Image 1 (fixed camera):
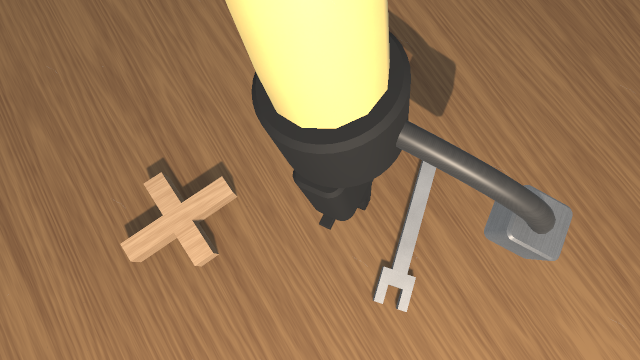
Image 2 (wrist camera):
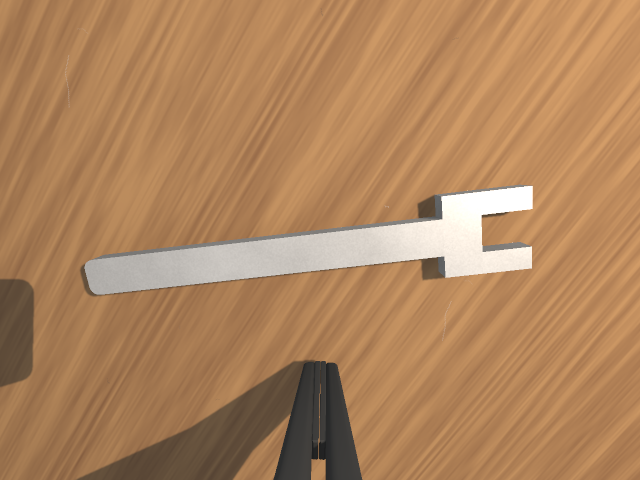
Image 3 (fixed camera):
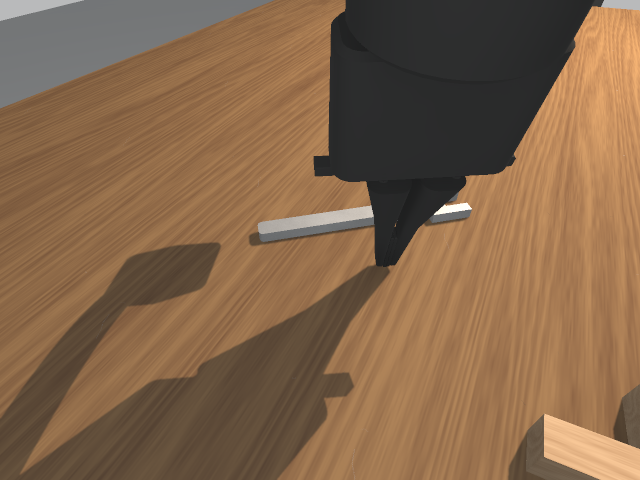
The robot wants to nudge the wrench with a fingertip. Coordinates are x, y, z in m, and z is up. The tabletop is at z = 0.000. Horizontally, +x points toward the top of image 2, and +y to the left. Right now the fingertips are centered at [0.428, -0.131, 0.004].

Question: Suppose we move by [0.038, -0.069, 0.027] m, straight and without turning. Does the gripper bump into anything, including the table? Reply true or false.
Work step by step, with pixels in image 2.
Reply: Path of the gripper's tip: [320, 368] to [542, 308]
Height above the table: 0.004 m to 0.031 m
Nothing is in the way.
Answer: false

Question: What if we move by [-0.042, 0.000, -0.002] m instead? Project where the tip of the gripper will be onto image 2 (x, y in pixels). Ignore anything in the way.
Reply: [320, 453]

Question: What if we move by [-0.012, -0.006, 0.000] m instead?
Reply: [334, 394]
